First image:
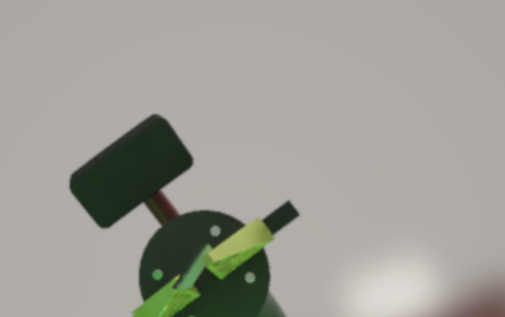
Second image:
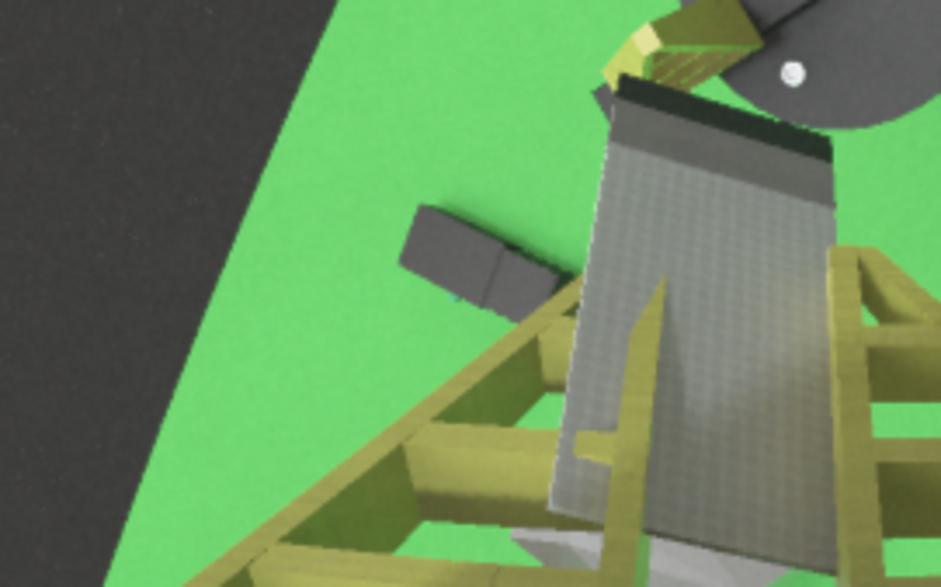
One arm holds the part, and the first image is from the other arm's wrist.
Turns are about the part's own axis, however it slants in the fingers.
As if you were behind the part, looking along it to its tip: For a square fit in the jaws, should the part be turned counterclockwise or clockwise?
Counterclockwise
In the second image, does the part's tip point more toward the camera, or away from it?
Away
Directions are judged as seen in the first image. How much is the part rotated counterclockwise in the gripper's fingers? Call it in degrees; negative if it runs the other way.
19
